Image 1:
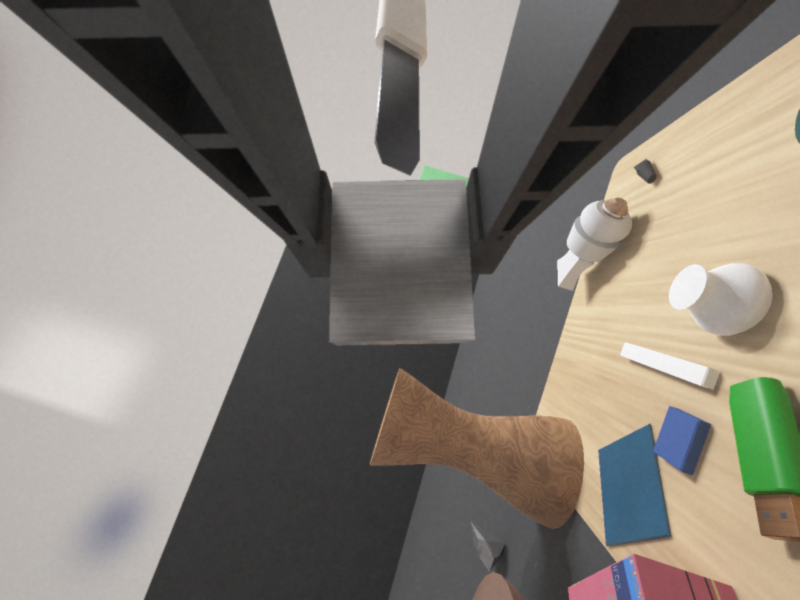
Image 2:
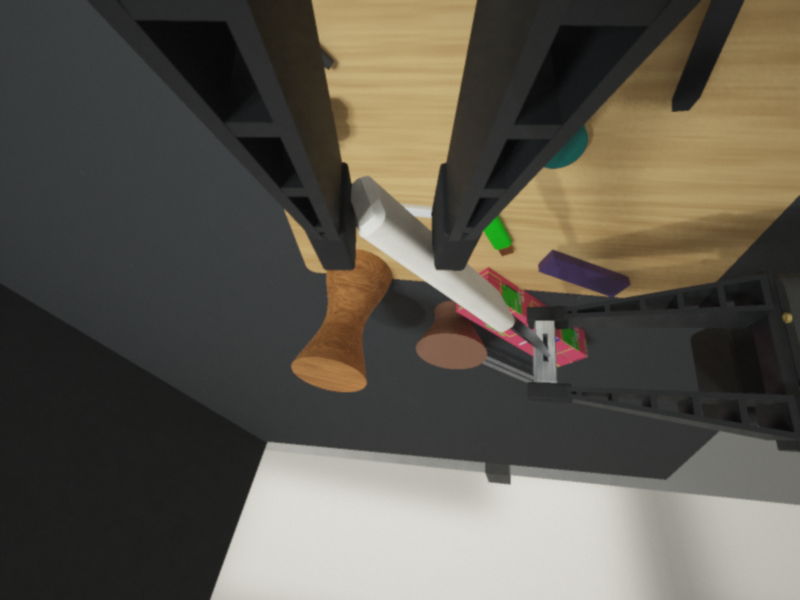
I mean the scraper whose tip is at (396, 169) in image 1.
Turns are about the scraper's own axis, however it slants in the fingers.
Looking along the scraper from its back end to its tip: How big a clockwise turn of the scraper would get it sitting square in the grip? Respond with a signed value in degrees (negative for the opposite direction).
+20
